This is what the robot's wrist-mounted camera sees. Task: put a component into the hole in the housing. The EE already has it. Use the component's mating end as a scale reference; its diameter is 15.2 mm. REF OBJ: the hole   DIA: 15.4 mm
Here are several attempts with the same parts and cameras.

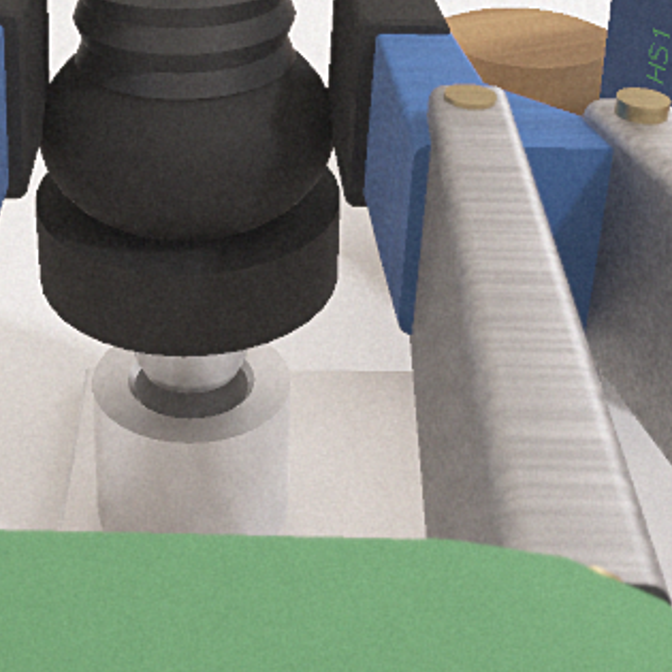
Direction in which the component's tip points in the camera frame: [0.02, 0.93, 0.37]

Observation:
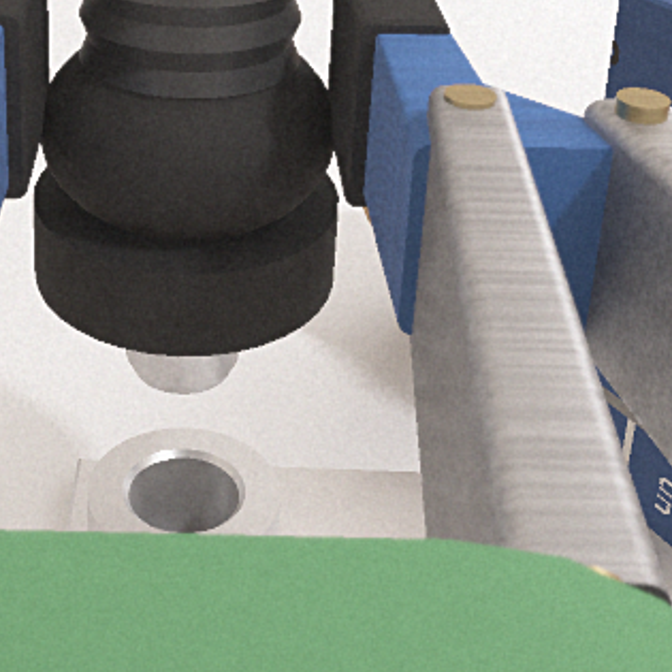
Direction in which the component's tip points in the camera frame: [-0.02, 0.93, 0.37]

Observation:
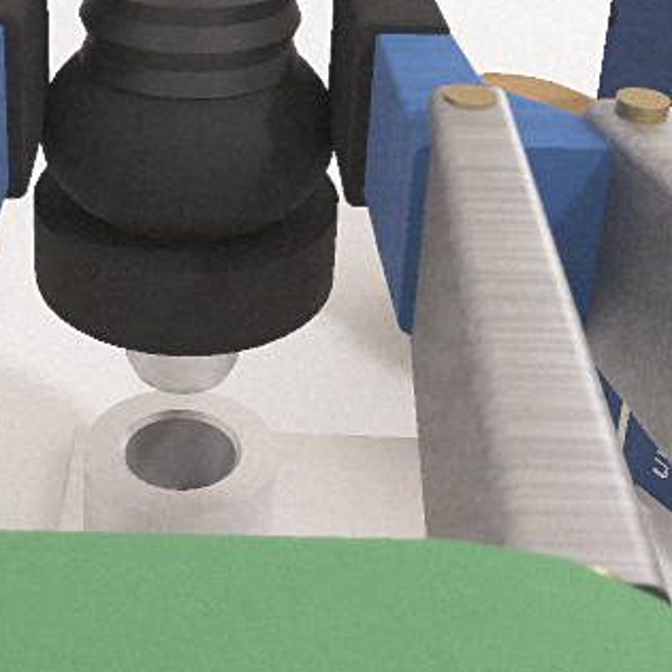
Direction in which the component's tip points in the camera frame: [-0.02, 0.93, 0.37]

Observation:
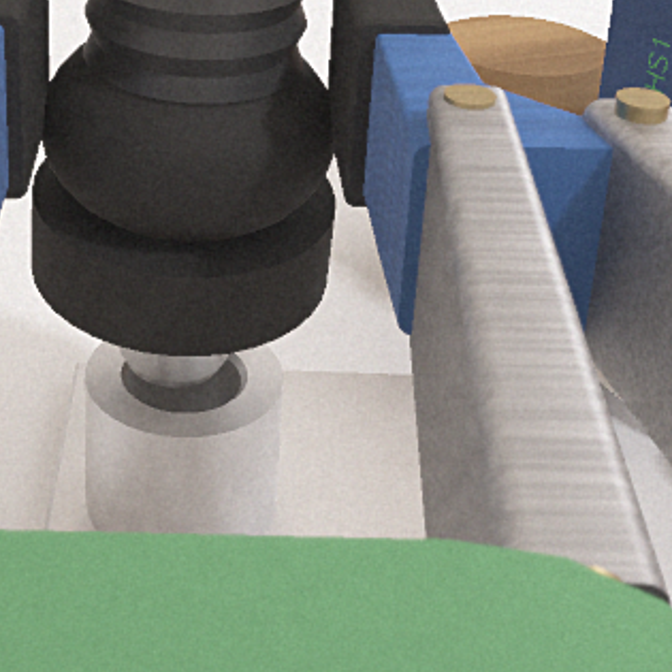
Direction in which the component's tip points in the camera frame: [-0.06, 0.91, 0.40]

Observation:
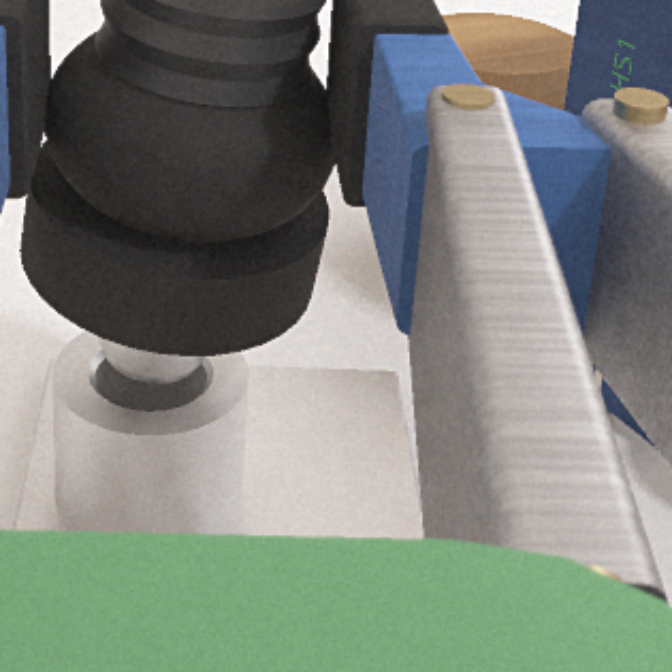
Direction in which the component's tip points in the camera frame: [-0.16, 0.90, 0.41]

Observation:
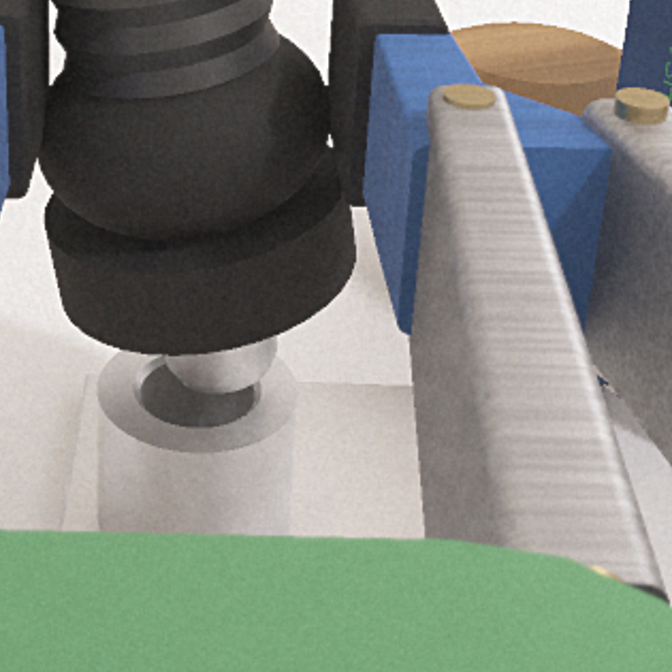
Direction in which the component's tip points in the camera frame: [0.15, 0.93, 0.35]

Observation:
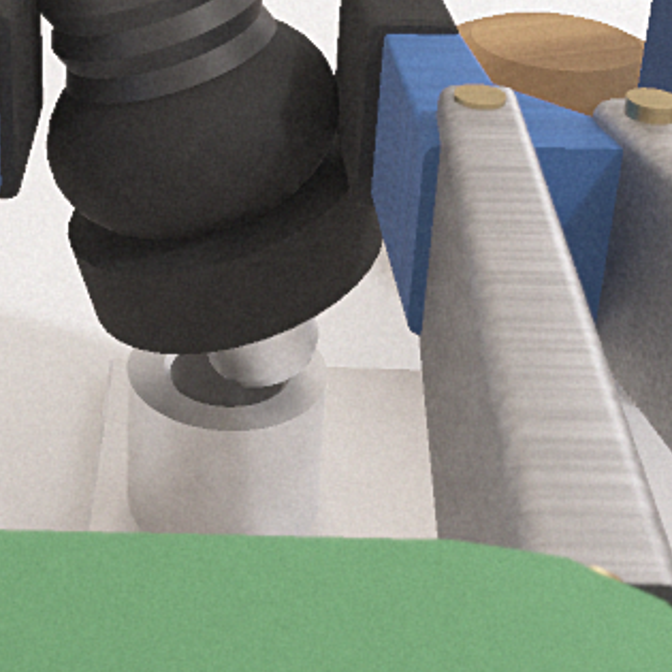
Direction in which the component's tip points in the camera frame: [0.29, 0.90, 0.33]

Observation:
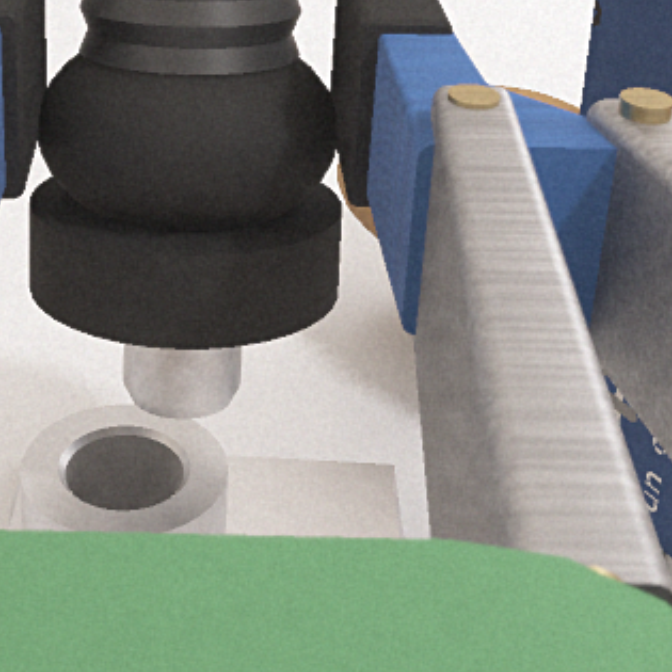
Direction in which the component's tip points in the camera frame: [-0.02, 0.98, 0.19]
